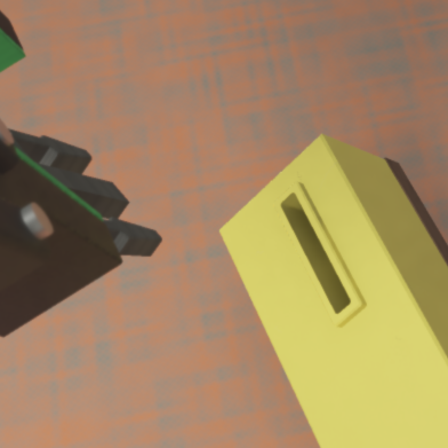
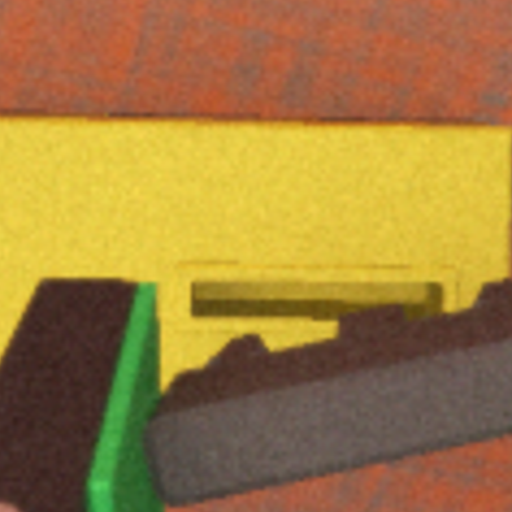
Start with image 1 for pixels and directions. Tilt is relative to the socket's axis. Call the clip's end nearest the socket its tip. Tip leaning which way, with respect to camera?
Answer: Away from the camera.
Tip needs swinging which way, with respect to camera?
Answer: Toward the camera.
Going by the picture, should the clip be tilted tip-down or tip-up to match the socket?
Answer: tip-down
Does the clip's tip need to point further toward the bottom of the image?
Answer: Yes
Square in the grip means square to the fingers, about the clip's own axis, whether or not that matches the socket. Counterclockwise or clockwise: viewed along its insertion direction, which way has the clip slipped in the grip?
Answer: It has slipped counterclockwise in the grip.
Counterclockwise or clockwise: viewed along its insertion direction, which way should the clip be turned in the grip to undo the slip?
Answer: It should be turned clockwise in the grip.
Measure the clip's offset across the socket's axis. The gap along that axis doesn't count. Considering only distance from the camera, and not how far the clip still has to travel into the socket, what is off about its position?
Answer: It is too far from the camera
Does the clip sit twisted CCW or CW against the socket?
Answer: It sits twisted 13.6° CCW.
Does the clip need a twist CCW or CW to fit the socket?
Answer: It needs a 13.6° twist CW.
